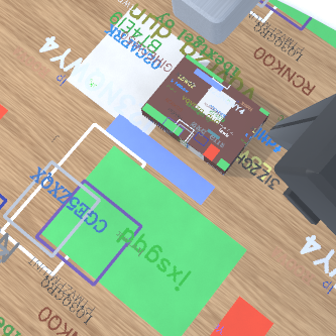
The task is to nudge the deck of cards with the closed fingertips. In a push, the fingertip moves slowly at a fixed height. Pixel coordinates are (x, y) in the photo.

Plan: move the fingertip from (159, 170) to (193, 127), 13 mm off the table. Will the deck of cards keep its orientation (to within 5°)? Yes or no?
Yes
